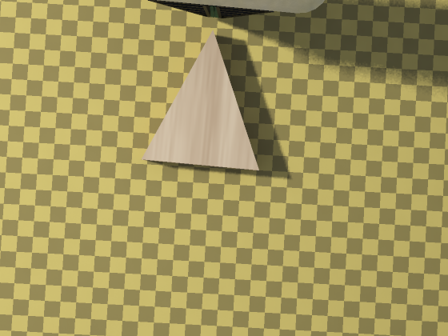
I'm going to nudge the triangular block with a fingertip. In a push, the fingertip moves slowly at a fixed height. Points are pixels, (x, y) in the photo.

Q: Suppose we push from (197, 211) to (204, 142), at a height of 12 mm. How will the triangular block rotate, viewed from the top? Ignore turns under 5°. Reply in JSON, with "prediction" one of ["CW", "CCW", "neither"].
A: {"prediction": "neither"}
